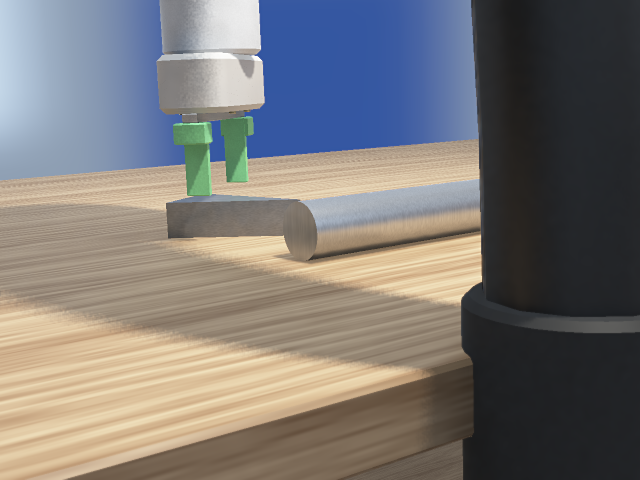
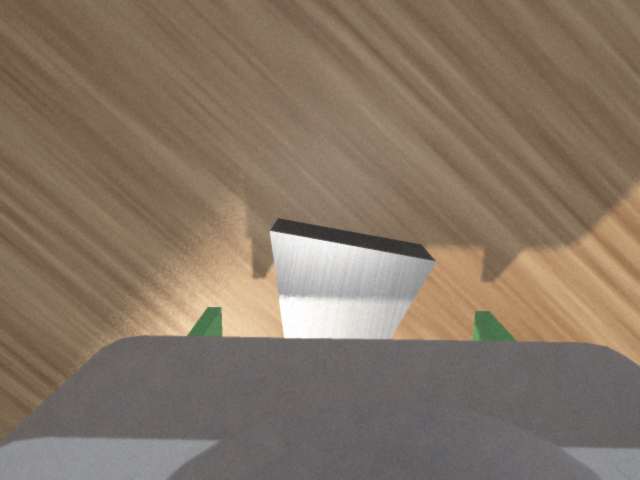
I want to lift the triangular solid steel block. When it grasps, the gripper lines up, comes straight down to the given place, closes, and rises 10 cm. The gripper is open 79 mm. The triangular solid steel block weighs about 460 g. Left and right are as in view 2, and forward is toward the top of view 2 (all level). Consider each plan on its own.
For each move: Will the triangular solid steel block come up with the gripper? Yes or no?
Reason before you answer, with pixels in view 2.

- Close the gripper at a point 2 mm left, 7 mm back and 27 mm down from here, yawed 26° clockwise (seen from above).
Open fingertips: (244, 274) and (431, 364)
Their height above the table: 4 mm
Way in: clear.
The fingers overlap it by 20 mm from their tips.
Width at the pads: 39 mm
Once gripped, the pads press on it about 15° from head-on.
Weight: about 460 g
Center of mass: (335, 317), 3 mm horizontally from the middle of where it's gripped
The pads can hold that.
Answer: Yes

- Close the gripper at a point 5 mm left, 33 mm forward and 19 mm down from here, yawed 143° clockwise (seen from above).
Open fingertips: (241, 284) and (429, 150)
Their height above the table: 13 mm
Way in: clear.
The fingers overlap it by 12 mm from their tips.
They meet a corner or a slope.
That's too steep for friction to hold.
Answer: No
